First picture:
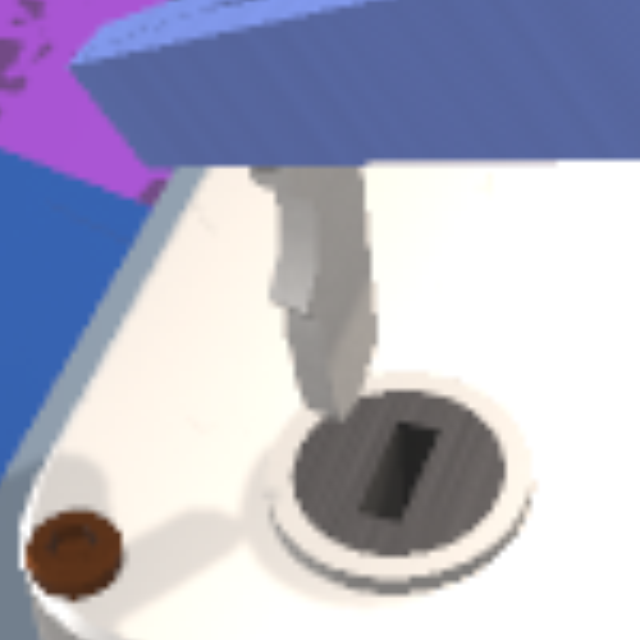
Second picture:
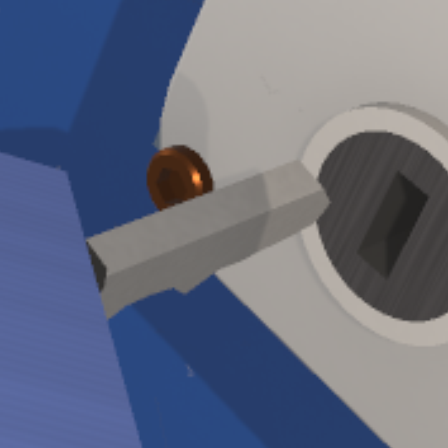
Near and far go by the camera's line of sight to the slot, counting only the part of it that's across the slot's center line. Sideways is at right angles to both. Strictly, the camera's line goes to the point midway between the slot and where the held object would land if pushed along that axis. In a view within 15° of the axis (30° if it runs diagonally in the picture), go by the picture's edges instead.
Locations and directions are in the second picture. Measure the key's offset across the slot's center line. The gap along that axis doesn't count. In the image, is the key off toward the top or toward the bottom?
Top
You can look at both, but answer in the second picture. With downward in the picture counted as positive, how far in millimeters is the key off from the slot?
-4 mm
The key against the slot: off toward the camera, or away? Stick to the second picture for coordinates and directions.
away
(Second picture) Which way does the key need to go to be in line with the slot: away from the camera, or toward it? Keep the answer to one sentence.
It needs to go toward the camera.
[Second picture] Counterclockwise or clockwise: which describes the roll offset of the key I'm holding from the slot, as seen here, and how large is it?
Clockwise, 9.9°.
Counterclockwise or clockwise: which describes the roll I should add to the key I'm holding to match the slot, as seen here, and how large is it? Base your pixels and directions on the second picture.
Counterclockwise, 9.9°.
